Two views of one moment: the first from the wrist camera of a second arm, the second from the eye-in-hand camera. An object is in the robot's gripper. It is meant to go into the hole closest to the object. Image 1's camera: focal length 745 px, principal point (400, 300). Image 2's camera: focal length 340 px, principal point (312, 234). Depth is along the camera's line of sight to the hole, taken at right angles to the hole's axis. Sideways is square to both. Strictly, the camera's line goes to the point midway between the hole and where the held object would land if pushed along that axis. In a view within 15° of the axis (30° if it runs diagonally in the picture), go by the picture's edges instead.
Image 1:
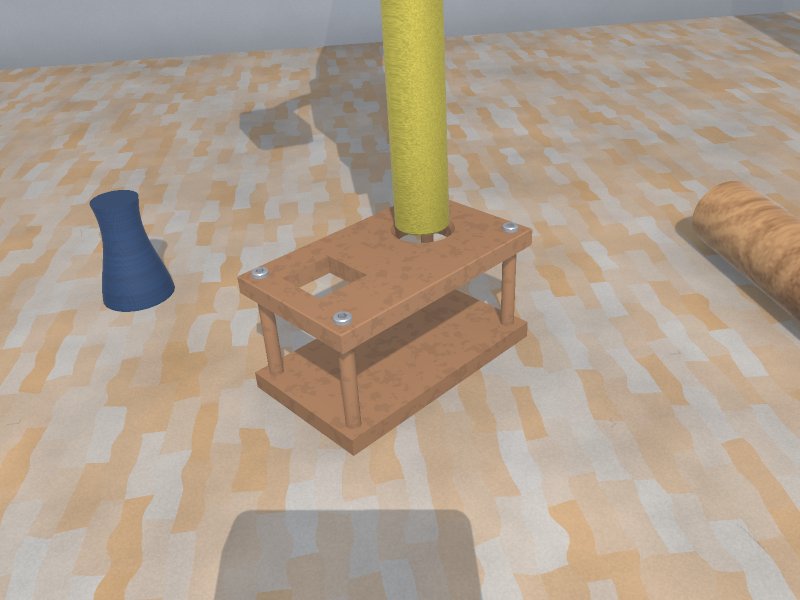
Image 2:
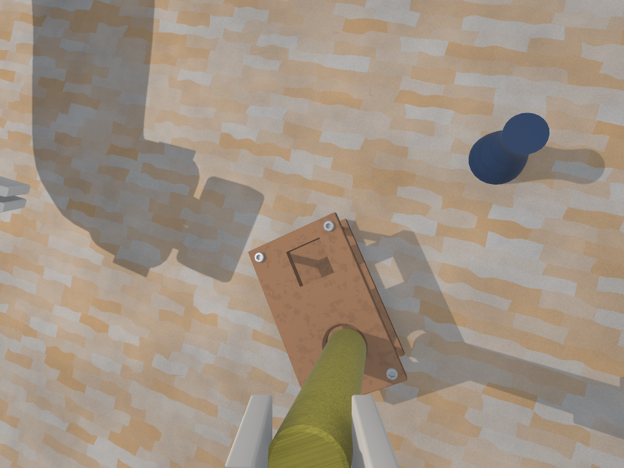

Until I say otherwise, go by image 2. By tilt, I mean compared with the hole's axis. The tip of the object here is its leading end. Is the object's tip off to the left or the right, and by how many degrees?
The left, 2°
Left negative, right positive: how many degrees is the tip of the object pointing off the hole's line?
-2°
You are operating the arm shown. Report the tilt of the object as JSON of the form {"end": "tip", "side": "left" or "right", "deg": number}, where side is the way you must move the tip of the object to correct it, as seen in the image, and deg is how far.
{"end": "tip", "side": "right", "deg": 2}
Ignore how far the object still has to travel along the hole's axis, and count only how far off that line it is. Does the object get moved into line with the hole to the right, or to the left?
left
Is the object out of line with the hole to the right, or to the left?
right
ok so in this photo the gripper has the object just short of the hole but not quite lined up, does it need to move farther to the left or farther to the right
farther to the left
